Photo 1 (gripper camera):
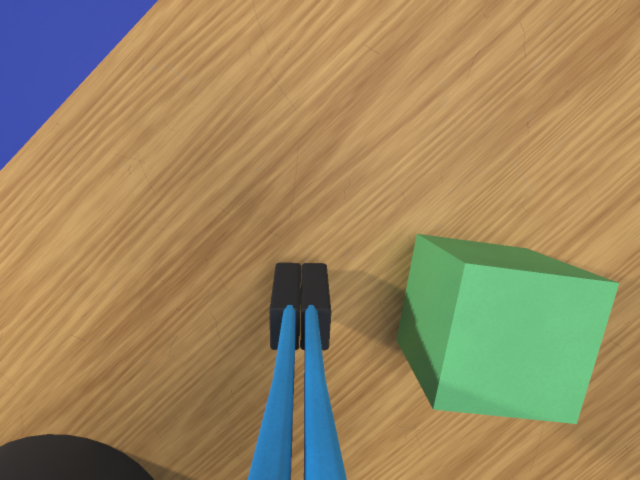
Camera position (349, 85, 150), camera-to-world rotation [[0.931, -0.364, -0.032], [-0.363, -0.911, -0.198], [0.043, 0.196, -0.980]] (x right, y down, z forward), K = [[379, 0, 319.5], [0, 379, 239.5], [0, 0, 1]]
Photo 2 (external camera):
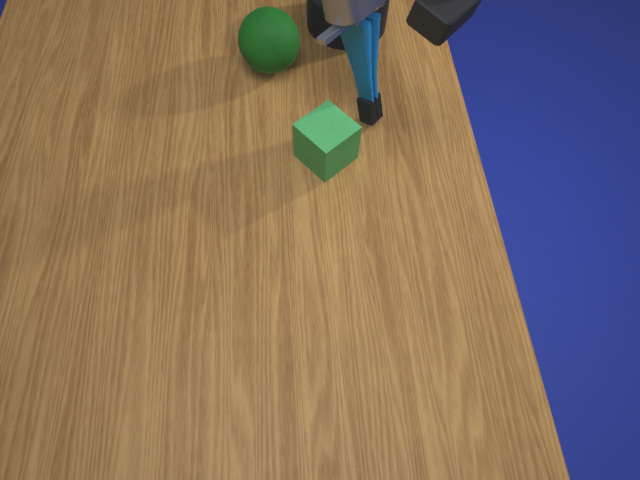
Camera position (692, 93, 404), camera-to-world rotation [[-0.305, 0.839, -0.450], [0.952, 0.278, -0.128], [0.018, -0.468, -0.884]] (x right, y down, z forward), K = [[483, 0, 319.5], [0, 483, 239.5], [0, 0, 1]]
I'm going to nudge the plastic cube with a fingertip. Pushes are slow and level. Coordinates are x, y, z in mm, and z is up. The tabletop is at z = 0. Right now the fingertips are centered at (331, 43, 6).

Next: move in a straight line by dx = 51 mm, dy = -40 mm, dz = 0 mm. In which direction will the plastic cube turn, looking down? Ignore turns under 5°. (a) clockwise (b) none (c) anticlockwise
c
